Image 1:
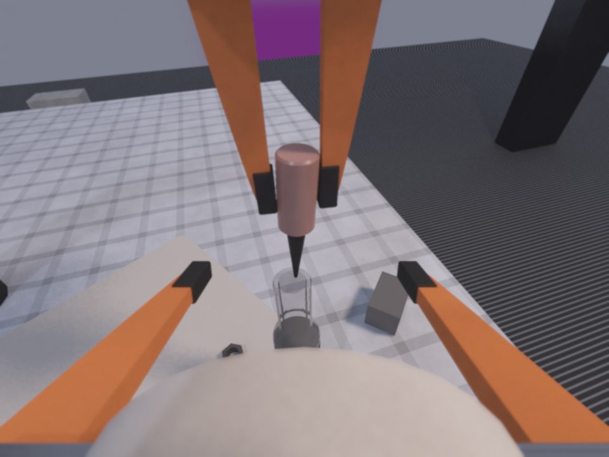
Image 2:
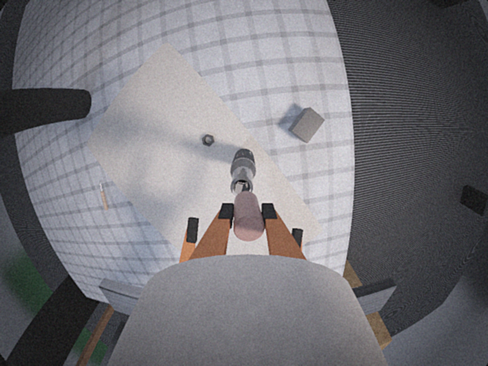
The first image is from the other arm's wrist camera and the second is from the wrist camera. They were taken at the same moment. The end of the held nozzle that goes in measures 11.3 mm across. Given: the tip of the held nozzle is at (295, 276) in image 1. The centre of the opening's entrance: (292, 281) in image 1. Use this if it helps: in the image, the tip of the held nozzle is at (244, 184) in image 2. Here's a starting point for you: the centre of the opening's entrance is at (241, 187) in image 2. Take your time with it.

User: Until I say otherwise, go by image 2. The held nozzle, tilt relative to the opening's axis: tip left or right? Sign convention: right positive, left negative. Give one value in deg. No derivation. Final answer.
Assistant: -3.0
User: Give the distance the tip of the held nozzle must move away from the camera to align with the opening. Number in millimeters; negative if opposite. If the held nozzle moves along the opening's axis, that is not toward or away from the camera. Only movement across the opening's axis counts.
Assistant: 3.7
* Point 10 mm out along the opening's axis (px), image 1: (291, 270)
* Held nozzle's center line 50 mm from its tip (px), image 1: (296, 211)
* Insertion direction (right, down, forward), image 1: [0.02, 0.75, 0.67]
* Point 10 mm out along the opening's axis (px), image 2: (241, 191)
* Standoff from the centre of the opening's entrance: 0.2 mm
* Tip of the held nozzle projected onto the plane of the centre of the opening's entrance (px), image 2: (244, 184)
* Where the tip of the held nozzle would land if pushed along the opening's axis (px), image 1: (295, 276)
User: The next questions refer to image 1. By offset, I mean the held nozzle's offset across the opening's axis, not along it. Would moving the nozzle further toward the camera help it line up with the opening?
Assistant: Yes
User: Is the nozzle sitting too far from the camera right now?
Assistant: Yes
